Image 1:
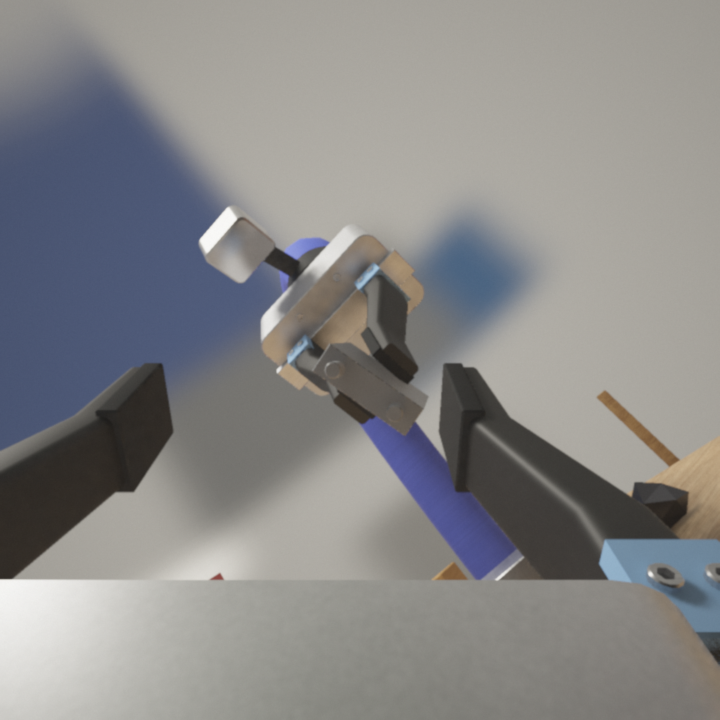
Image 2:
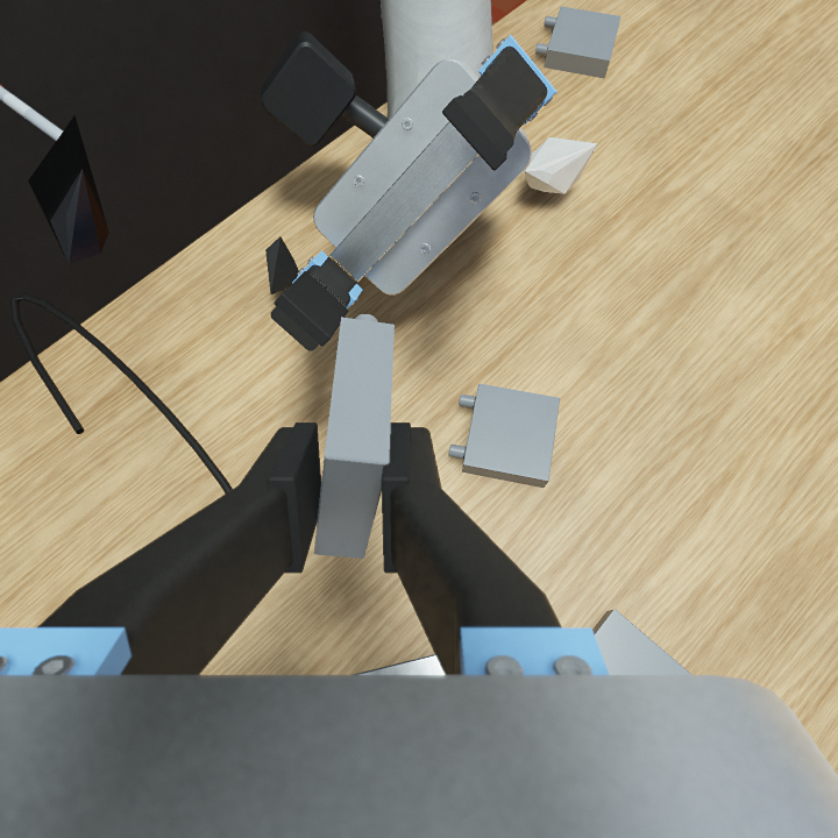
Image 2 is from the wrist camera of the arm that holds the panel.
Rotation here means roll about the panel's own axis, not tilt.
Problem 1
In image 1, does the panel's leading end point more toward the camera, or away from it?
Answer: Toward
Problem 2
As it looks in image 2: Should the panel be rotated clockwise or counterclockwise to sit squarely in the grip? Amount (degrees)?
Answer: Counterclockwise, 11°
